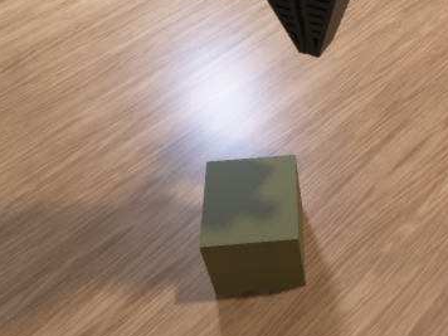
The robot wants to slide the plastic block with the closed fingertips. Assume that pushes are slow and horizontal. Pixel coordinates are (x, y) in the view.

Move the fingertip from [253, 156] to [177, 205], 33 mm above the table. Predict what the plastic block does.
It slides, and turns counterclockwise by about 35° (seen from above).
